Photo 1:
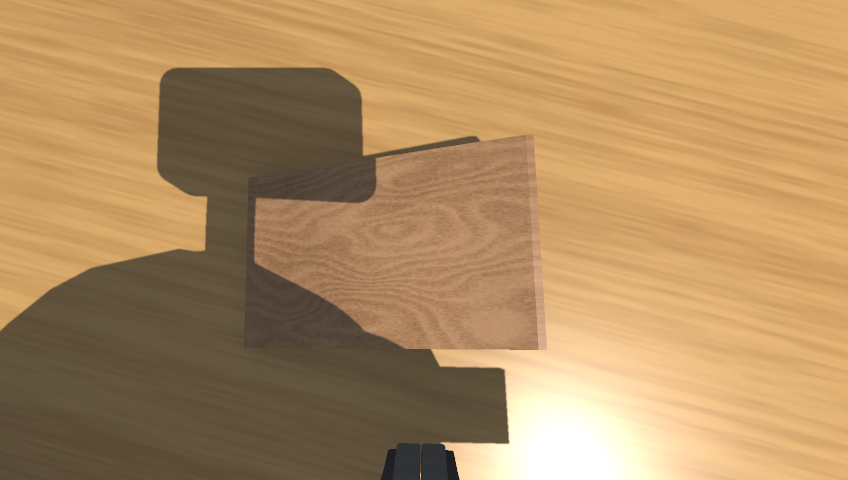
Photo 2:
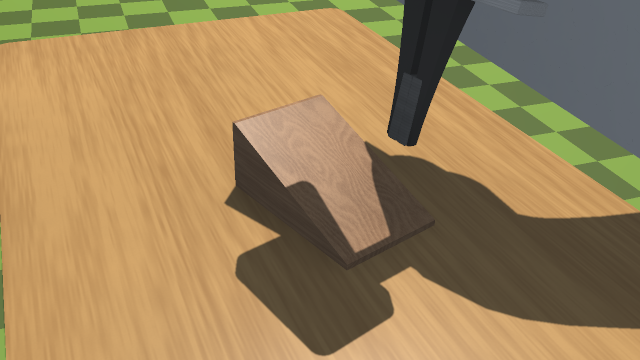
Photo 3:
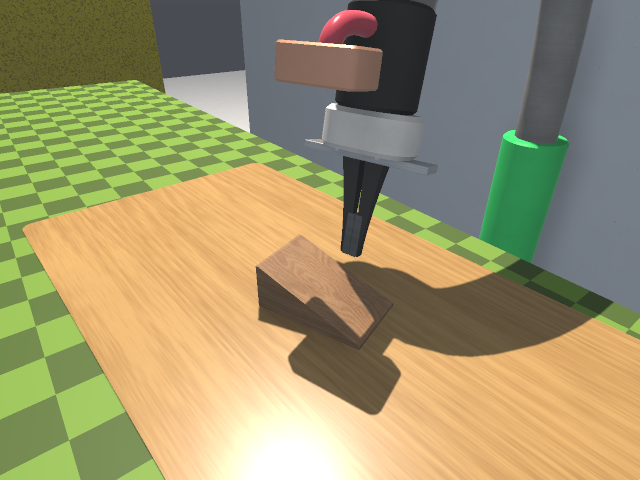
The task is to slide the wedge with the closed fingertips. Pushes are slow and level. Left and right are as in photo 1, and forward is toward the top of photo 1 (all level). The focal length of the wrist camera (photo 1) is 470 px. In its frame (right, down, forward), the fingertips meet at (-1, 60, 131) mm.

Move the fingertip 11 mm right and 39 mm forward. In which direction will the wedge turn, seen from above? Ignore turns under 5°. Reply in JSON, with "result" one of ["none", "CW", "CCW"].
{"result": "CCW"}
